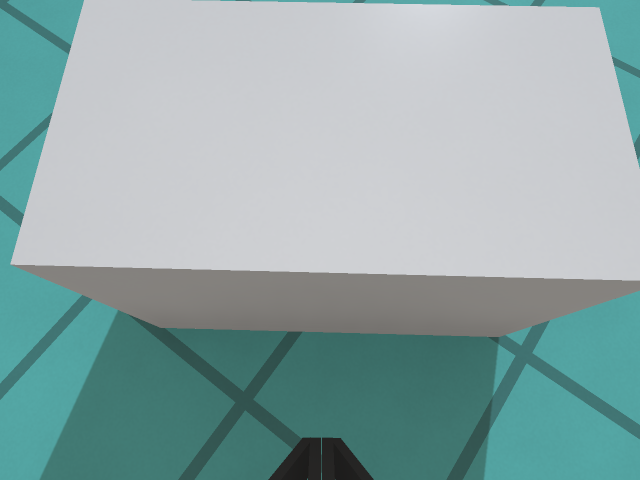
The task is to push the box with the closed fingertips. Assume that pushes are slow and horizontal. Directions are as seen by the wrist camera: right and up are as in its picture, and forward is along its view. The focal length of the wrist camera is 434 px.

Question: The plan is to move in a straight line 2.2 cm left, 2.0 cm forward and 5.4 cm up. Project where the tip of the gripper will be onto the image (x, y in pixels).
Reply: (233, 200)

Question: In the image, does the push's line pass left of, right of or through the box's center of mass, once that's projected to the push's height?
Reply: Left of it

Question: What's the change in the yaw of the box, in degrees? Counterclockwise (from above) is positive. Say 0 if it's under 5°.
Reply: -35
